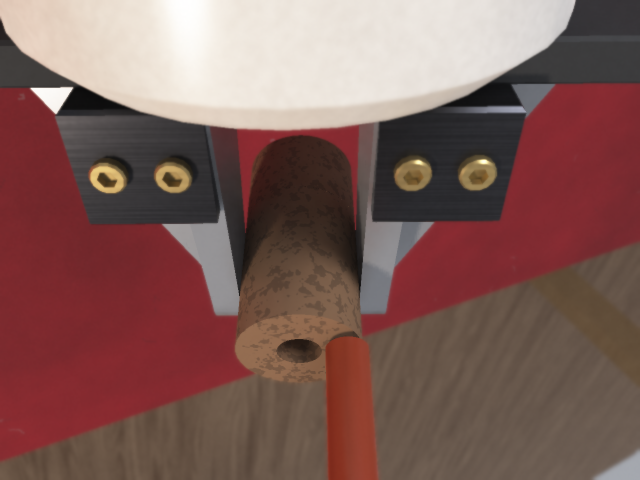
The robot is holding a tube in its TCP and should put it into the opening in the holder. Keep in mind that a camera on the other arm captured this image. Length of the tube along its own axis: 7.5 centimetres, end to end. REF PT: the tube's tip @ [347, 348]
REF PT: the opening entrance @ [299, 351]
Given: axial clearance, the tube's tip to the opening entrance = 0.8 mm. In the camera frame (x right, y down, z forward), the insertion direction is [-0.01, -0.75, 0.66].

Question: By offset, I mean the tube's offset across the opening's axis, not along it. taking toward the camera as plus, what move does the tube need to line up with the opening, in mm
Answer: -2 mm
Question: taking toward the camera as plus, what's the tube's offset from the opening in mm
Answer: +2 mm
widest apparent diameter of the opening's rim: 45 px
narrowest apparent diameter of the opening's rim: 24 px
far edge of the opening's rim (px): [300, 363]
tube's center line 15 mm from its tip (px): [351, 444]
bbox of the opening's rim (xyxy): [276, 339, 321, 363]
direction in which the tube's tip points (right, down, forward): [-0.01, -0.75, 0.66]
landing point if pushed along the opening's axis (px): [347, 343]
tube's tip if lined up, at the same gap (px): [299, 356]
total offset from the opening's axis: 8 mm
